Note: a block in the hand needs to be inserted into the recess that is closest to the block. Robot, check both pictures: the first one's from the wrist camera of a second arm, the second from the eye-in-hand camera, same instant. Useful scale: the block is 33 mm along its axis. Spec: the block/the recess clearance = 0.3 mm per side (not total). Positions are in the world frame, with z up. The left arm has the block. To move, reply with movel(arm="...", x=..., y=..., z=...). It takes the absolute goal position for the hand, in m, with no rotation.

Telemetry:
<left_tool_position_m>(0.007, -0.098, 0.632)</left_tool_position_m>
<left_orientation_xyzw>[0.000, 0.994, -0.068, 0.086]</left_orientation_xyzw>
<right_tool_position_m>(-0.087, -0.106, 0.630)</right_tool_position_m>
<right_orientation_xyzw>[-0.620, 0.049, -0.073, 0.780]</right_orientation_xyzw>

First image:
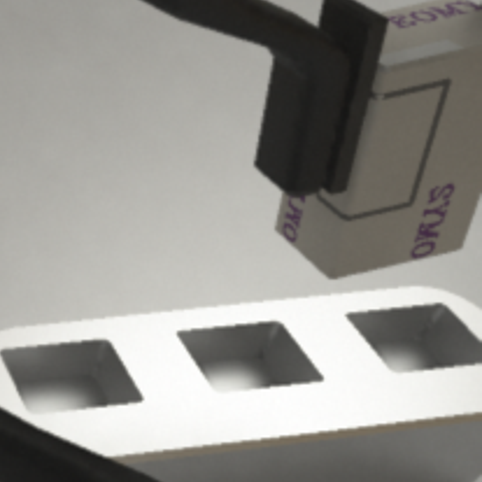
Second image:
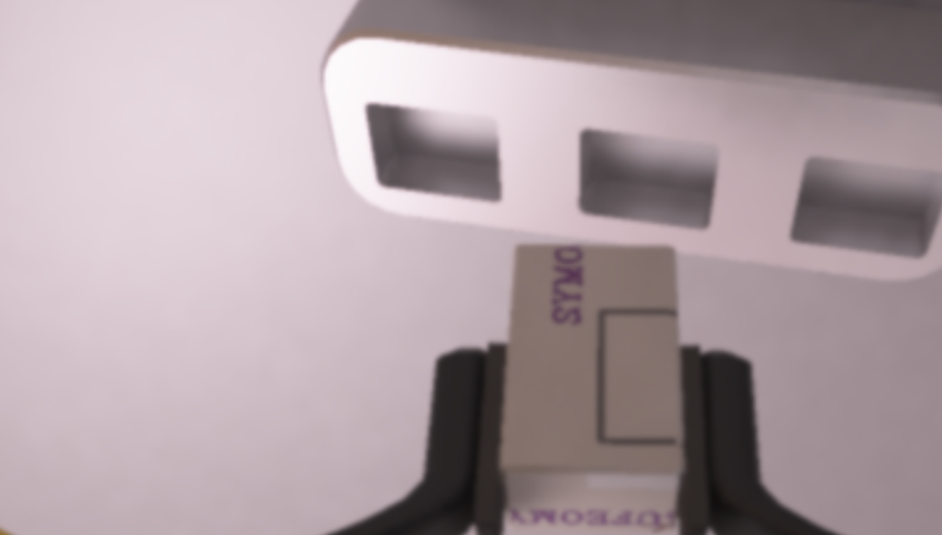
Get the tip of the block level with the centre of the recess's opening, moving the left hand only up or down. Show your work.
Now at (0.007, -0.098, 0.632)
Move by (0.000, 0.000, -0.030)
x: 0.007 + 0.000 = 0.007
y: -0.098 + 0.000 = -0.098
z: 0.632 - 0.030 = 0.602
Answer: movel(arm="left", x=0.007, y=-0.098, z=0.602)
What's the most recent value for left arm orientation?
[0.000, 0.994, -0.068, 0.086]
